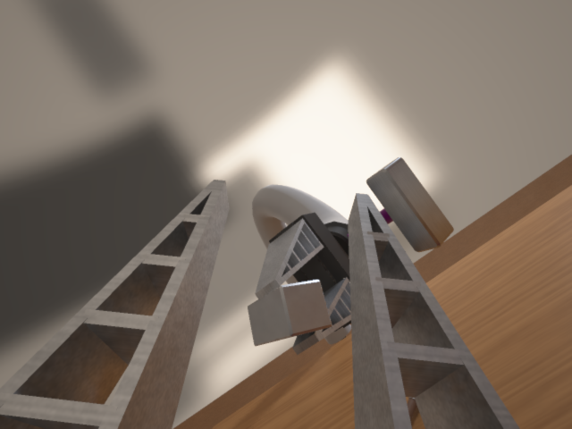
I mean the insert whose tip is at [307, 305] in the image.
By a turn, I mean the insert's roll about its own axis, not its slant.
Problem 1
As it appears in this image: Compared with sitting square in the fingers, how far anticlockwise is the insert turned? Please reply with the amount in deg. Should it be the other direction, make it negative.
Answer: -26
